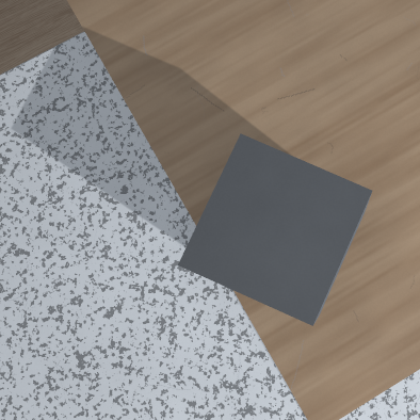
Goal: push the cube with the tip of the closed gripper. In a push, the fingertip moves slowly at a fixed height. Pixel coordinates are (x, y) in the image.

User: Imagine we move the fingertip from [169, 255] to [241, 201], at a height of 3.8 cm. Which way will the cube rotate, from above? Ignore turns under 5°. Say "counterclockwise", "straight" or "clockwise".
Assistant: clockwise
